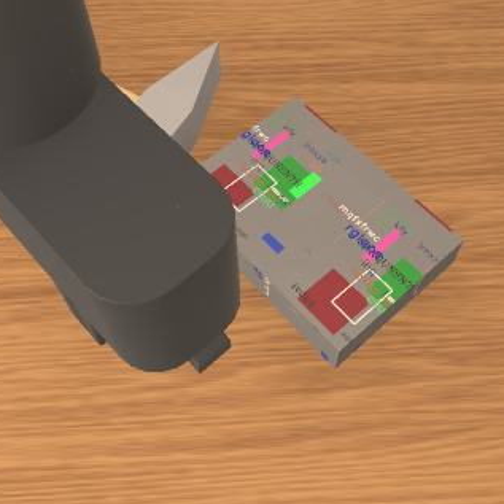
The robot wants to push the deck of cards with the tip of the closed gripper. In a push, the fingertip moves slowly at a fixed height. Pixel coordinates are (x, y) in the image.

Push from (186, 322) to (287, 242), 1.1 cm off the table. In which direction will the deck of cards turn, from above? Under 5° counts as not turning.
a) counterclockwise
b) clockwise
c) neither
c
